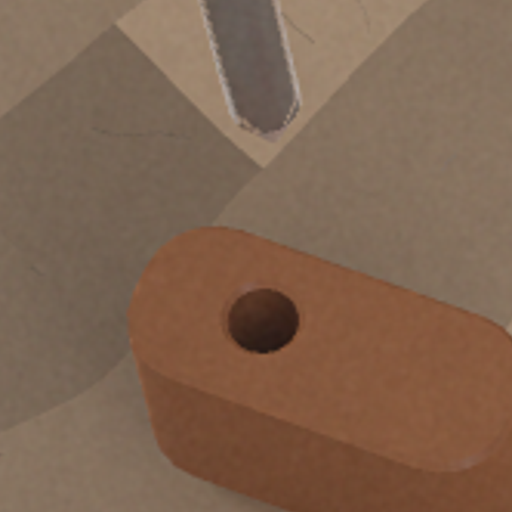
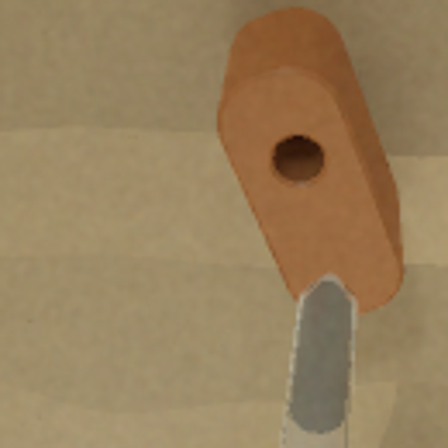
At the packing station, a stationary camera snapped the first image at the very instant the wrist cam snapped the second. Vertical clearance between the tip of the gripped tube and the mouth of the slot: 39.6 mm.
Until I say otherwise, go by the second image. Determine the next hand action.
Swing the gripped tube's rear end 2° right, pivoting on its tip. Move the gripped tube 6 mm left. Then push it straight in.
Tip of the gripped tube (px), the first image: (273, 134)
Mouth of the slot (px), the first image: (262, 317)
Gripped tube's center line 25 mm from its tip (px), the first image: (245, 25)
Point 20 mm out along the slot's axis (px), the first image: (249, 244)
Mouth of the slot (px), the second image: (298, 161)
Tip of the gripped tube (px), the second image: (330, 279)
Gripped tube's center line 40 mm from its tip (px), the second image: (315, 436)
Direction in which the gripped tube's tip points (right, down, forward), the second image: [0.04, -0.56, 0.83]
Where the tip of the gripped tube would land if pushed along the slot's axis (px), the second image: (332, 163)
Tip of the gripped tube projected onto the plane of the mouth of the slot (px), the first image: (296, 288)

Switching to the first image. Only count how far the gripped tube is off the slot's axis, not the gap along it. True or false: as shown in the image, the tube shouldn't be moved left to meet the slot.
False
